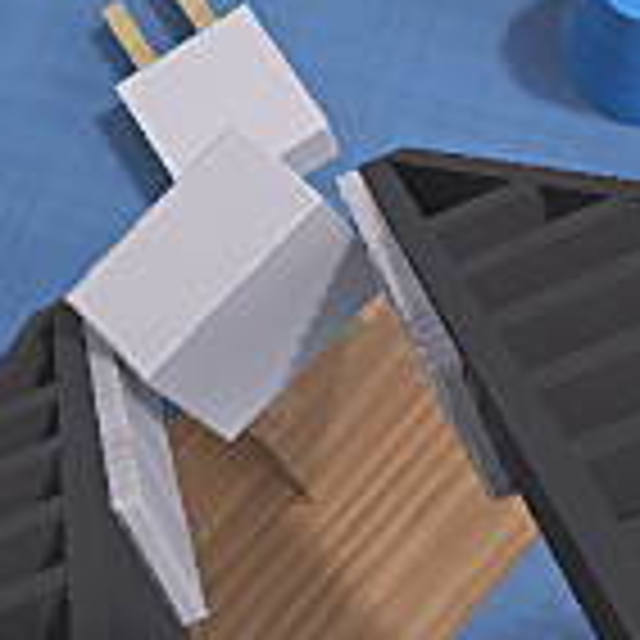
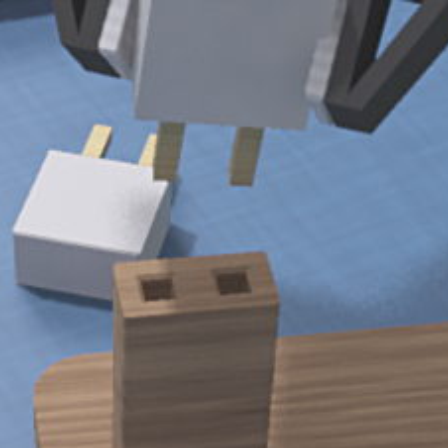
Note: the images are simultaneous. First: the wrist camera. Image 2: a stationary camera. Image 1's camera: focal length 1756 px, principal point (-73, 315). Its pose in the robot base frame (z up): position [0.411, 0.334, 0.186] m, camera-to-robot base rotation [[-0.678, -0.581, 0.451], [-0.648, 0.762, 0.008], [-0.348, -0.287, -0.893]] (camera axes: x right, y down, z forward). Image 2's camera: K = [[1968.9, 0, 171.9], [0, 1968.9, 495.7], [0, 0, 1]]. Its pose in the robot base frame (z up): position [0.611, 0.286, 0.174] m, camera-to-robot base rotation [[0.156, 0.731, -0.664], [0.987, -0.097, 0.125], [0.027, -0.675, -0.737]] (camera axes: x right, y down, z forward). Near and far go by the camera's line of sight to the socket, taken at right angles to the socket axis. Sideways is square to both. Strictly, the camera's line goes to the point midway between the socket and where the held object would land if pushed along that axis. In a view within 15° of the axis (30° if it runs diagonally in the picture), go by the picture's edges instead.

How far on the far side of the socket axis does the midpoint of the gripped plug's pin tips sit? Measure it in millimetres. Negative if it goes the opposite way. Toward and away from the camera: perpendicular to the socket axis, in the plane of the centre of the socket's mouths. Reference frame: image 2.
+6
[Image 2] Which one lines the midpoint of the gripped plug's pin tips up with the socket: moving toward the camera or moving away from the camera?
toward
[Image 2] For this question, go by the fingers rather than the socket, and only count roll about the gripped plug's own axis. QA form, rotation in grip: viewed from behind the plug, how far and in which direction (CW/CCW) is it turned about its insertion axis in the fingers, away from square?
21° CCW
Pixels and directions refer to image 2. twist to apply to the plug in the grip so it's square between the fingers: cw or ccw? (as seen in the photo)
cw
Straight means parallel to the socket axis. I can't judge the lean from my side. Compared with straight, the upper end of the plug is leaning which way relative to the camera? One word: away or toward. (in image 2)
toward
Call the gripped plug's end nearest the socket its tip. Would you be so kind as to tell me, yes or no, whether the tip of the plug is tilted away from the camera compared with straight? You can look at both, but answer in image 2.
Yes
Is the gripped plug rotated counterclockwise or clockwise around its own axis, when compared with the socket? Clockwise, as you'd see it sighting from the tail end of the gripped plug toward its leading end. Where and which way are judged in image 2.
clockwise
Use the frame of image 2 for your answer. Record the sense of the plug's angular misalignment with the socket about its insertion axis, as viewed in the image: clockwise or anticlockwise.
clockwise
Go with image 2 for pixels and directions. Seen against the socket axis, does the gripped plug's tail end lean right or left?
right
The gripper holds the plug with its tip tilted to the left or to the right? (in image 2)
The tip is tilted to the left.
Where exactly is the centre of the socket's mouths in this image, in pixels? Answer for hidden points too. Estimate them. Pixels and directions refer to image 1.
(288, 341)
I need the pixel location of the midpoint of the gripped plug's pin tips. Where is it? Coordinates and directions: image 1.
(315, 364)
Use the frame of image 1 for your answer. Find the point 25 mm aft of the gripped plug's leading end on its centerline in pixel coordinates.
(209, 267)
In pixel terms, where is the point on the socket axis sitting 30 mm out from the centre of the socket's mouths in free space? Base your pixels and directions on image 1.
(220, 229)
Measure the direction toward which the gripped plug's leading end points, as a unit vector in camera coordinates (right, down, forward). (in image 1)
[0.48, 0.29, 0.83]
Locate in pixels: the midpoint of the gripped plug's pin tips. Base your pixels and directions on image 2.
(202, 175)
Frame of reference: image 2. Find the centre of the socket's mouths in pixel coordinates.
(196, 283)
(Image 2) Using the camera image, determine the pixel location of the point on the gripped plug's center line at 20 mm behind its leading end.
(230, 25)
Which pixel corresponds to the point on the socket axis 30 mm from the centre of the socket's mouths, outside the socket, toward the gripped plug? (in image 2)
(207, 42)
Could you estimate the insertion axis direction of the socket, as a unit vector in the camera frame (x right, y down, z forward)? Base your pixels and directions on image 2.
[-0.03, 0.68, 0.74]
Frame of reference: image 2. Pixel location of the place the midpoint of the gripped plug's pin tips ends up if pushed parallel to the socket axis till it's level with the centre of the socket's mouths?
(198, 246)
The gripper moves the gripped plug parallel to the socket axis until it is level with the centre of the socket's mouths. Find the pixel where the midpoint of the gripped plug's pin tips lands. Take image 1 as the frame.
(331, 392)
